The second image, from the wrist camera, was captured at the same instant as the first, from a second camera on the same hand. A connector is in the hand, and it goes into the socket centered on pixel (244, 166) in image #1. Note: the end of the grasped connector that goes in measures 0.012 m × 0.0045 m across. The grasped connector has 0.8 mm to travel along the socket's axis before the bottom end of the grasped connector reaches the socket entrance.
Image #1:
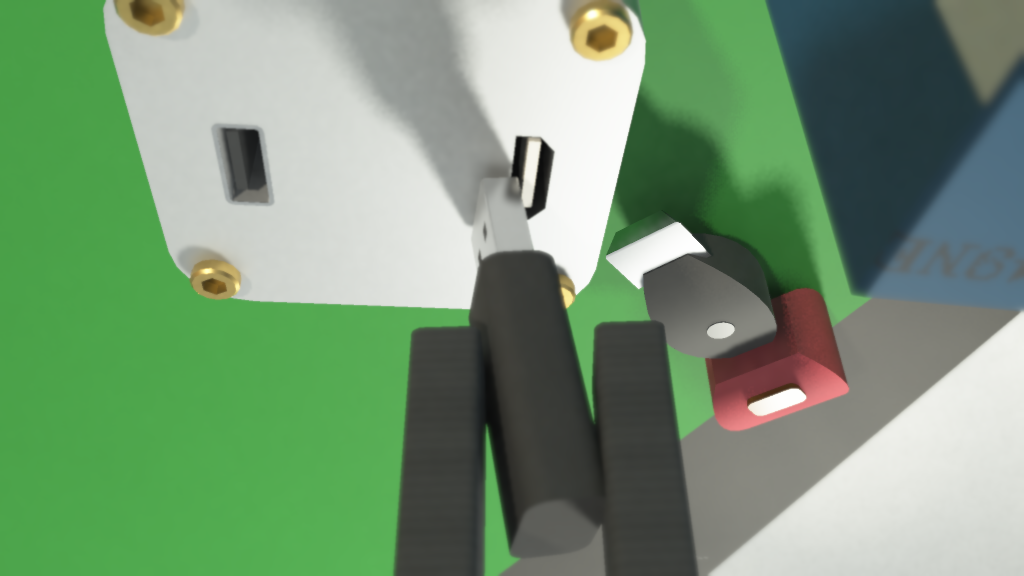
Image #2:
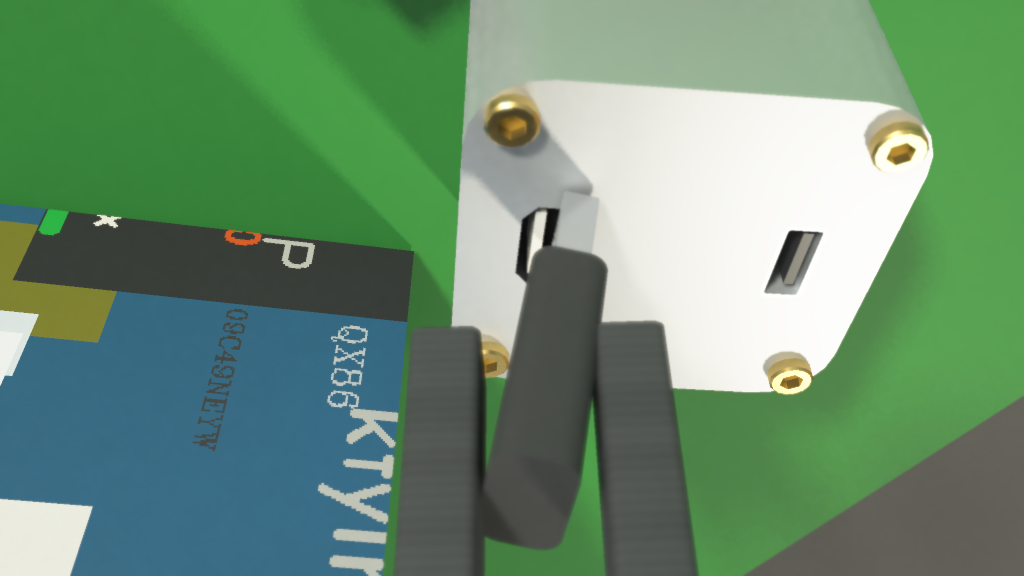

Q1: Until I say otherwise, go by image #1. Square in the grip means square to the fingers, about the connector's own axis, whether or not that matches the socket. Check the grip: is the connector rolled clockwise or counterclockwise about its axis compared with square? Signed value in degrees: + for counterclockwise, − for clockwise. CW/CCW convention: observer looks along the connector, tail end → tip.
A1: -10
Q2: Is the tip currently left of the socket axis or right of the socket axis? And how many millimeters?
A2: Right, 30.3 mm
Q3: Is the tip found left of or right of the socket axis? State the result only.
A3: Right
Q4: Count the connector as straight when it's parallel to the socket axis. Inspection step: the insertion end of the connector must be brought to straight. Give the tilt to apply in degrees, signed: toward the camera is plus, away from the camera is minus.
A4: -2°
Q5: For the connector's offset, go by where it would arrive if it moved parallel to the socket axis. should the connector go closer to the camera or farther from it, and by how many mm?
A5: closer to the camera, 1.6 mm
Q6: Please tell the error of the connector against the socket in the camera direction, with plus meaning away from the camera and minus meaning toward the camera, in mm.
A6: +1.6 mm
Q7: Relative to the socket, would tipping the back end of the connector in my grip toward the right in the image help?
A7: No
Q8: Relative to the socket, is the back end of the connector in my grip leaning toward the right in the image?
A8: Yes
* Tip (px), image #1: [493, 208]
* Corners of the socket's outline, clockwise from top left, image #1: [215, 126], [258, 129], [270, 202], [230, 201]
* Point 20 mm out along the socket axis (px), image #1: [215, 299]
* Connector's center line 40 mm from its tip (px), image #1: [555, 510]
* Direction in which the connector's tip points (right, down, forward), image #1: [-0.17, -0.81, 0.55]
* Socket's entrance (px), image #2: [792, 263]
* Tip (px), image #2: [573, 229]
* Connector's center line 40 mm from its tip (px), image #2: [529, 487]
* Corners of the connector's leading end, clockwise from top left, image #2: [564, 189], [600, 196], [582, 267], [548, 260]
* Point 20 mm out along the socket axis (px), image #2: [824, 383]
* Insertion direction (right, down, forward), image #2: [0.00, -0.73, 0.68]
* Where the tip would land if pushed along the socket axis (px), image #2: [573, 225]
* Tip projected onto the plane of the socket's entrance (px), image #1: [493, 203]
